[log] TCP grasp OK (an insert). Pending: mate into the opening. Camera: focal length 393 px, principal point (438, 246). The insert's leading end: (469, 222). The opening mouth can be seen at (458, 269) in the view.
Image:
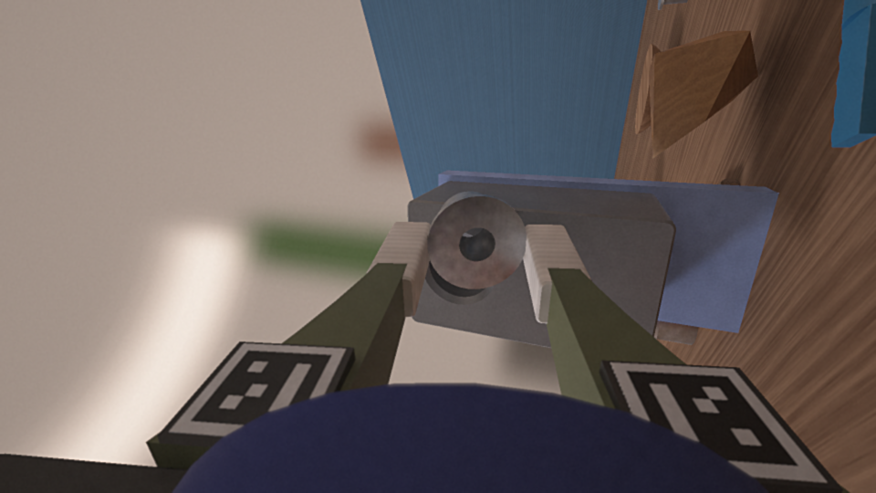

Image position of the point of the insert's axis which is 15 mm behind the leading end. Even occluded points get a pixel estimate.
(475, 239)
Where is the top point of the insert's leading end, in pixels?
(470, 191)
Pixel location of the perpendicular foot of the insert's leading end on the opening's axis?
(454, 273)
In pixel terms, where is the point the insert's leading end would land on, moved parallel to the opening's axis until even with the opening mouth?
(472, 219)
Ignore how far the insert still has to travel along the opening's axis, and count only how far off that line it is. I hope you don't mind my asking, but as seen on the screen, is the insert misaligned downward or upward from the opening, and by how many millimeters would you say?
Upward, 18 mm
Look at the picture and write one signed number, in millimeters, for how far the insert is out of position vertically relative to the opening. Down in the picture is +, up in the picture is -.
-18 mm
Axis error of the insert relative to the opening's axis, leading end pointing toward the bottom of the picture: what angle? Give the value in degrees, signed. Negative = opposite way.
-2.1
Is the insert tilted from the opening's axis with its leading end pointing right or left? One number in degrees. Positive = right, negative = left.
-22.8
